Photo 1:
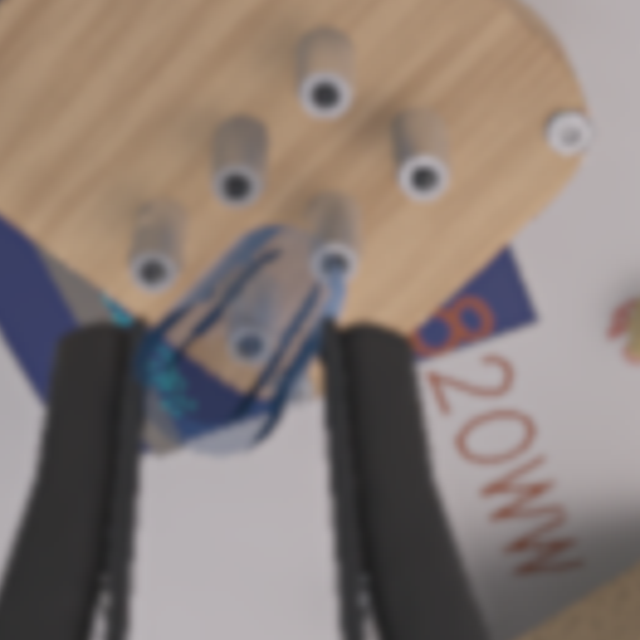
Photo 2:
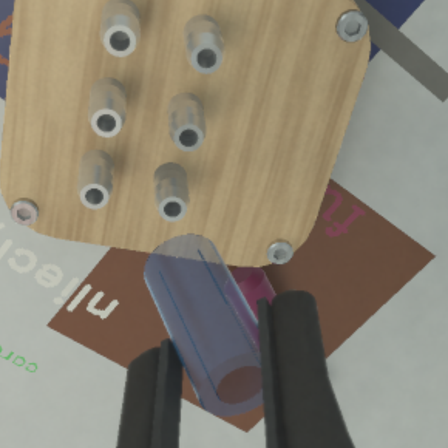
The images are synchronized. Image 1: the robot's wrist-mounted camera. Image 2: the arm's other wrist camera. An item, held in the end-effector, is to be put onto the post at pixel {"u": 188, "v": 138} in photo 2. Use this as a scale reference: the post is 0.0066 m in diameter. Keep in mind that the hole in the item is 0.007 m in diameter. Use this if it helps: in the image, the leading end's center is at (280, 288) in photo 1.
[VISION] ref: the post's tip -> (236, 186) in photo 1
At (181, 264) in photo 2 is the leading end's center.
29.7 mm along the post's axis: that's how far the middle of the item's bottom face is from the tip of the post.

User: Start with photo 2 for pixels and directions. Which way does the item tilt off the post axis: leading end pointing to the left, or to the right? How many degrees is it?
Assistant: 15 degrees left
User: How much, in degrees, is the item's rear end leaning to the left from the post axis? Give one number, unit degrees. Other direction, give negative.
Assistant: -15
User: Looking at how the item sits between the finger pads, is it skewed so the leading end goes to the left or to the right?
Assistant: Left
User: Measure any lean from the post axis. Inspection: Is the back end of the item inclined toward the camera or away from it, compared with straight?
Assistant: The back end is inclined 8° away from the camera.
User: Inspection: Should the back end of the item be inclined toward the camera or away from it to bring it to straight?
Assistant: The back end should be inclined 8° toward the camera.
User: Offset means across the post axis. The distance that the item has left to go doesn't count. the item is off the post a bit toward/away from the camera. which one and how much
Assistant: away, 6.4 mm
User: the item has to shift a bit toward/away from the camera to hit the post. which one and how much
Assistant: toward, 6.4 mm
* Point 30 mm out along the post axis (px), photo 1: (218, 331)
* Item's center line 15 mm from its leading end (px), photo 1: (243, 338)
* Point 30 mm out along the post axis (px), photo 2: (199, 227)
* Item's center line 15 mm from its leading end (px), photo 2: (214, 331)
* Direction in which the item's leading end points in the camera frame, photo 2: [-0.34, -0.66, 0.67]
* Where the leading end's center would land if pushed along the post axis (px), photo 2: (173, 172)
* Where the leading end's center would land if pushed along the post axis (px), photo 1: (288, 149)
